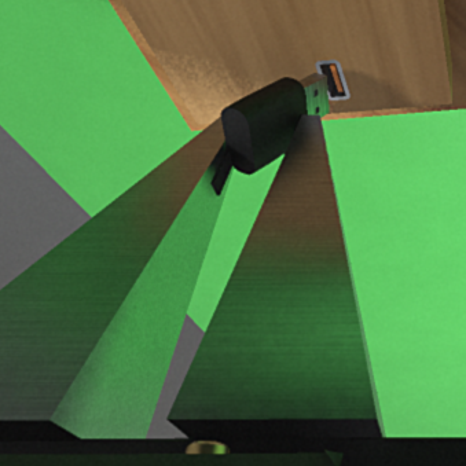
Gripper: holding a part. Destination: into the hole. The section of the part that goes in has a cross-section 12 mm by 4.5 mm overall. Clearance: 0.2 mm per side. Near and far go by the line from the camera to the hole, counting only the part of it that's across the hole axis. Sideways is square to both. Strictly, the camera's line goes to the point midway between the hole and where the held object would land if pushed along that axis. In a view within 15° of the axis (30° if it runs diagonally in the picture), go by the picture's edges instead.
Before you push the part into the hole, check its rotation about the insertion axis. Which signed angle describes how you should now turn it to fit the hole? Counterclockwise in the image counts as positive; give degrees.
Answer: +6°
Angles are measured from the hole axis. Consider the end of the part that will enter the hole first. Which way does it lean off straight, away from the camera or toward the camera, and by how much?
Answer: Away from the camera, 5°
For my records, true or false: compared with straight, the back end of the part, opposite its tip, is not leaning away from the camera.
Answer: True
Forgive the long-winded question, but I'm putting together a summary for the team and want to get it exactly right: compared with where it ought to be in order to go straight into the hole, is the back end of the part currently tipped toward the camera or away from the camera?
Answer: Toward
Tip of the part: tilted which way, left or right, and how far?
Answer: 27° to the right
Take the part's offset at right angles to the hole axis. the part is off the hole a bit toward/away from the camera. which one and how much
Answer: away, 1.1 mm
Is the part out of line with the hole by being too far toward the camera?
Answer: No
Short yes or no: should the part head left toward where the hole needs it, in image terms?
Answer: No
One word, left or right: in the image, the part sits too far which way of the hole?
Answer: left
